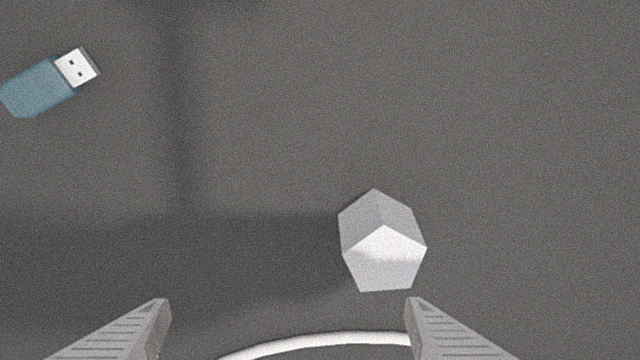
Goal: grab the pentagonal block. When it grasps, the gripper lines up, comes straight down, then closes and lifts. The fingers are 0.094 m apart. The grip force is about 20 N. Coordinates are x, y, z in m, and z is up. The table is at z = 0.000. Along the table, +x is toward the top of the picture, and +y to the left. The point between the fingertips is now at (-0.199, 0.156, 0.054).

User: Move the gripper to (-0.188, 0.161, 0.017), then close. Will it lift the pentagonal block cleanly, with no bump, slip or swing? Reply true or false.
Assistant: false
